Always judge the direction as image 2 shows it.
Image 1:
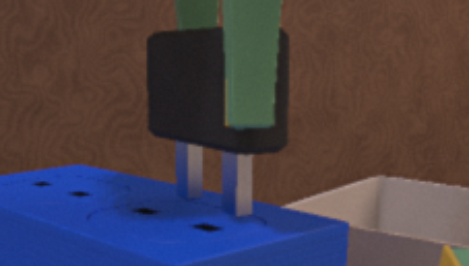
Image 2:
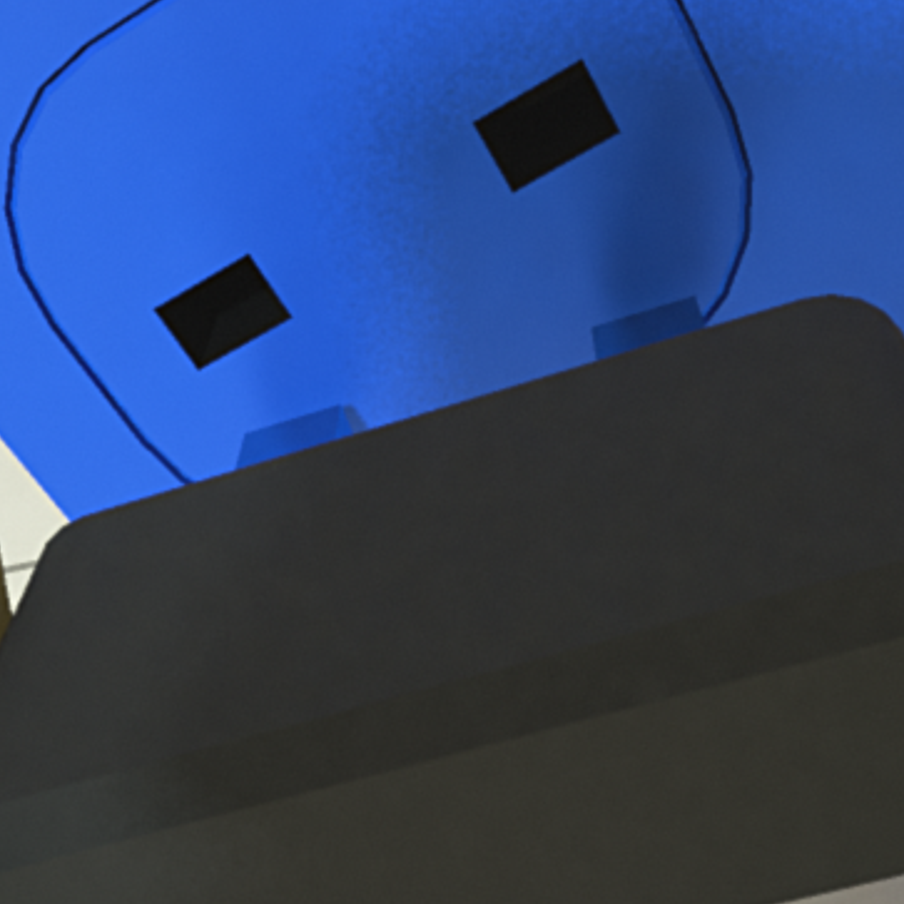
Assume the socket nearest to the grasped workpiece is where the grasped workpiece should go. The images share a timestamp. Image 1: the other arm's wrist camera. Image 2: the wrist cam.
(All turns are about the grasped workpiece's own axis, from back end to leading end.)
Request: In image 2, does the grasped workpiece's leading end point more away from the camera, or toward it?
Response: Away
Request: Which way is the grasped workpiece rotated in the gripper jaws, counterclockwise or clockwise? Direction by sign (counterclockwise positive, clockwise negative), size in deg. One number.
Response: +19
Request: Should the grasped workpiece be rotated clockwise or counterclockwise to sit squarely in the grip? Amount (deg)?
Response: Clockwise, 19 degrees
